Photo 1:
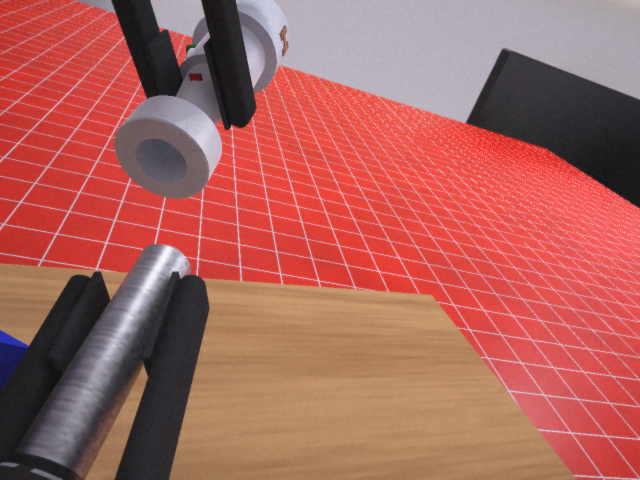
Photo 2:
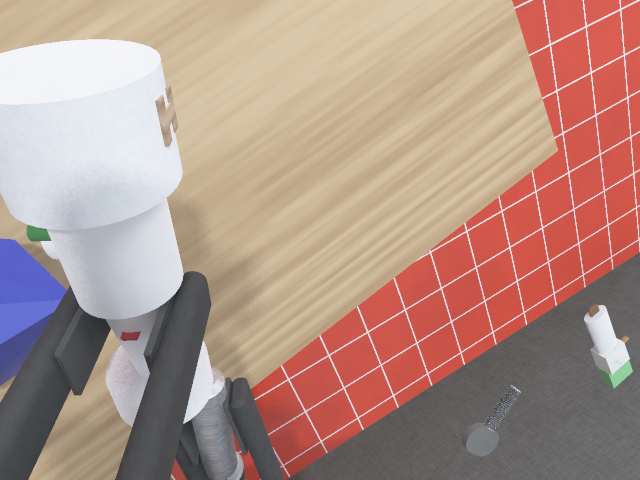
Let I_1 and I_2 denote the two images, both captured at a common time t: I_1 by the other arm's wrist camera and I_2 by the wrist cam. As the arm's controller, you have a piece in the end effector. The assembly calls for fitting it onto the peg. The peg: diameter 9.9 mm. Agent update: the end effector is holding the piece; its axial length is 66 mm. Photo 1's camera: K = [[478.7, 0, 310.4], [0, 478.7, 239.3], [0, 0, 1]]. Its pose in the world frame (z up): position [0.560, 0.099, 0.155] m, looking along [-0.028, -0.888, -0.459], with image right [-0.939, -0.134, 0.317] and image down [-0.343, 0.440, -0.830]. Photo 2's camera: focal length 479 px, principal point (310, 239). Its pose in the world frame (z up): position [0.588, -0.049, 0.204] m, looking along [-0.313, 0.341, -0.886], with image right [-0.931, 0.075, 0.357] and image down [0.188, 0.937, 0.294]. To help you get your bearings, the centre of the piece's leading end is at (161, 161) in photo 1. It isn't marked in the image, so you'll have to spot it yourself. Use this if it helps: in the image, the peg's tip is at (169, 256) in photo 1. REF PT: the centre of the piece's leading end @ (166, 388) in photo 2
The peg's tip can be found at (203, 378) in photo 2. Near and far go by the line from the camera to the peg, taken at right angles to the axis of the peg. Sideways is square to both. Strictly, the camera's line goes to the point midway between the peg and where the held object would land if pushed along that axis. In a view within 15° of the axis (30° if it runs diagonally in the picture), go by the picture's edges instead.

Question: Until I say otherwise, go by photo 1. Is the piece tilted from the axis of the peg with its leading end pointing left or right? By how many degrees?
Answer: 1° right
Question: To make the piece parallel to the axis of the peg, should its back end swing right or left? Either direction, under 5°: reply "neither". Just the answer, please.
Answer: neither
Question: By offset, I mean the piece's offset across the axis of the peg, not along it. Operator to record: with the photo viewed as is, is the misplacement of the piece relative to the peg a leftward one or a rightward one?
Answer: Leftward
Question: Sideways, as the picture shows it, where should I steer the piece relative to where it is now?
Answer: Further right
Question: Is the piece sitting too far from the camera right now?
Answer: No
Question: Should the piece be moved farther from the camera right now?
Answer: Yes
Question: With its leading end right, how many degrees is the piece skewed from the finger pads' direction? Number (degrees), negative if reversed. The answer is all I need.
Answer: 0
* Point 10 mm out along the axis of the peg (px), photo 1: (189, 223)
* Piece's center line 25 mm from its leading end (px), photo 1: (203, 100)
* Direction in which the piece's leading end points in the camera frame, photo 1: [-0.18, 0.69, -0.70]
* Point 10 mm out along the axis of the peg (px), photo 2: (197, 351)
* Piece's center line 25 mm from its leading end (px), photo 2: (138, 303)
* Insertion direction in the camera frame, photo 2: [-0.01, 0.80, 0.60]
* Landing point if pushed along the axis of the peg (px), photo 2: (176, 426)
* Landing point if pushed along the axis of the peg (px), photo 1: (129, 204)
